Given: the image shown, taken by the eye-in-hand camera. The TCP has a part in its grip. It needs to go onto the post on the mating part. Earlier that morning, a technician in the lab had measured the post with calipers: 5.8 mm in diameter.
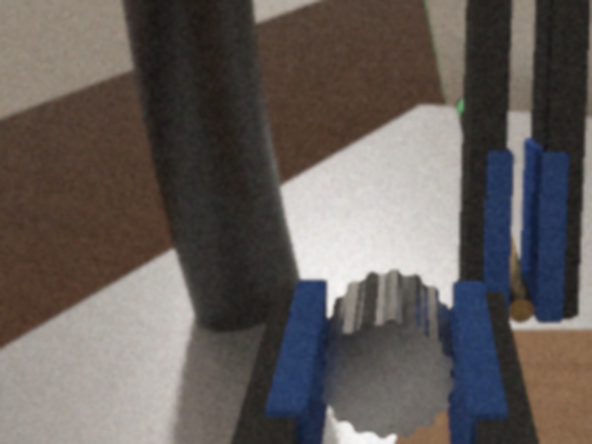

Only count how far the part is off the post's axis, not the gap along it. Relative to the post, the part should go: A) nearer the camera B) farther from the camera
B
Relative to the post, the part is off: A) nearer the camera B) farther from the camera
A
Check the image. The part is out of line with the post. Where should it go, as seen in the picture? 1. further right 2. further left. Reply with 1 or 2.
1
